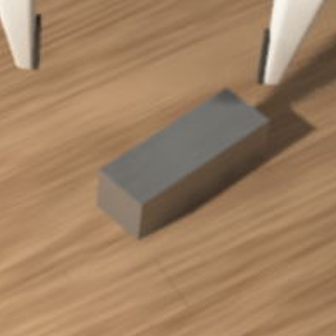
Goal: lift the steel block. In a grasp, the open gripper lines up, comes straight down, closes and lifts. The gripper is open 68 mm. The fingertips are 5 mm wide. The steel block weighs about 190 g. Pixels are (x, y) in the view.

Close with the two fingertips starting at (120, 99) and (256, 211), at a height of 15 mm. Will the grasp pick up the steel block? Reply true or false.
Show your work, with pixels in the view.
Way in: clear.
The fingers overlap it by 3 mm from their tips.
Width at the pads: 20 mm
Once gripped, the pads press on it head-on.
Weight: about 190 g
Center of mass: (183, 162), 1 mm horizontally from the middle of where it's gripped
The pads can hold that.
Answer: true
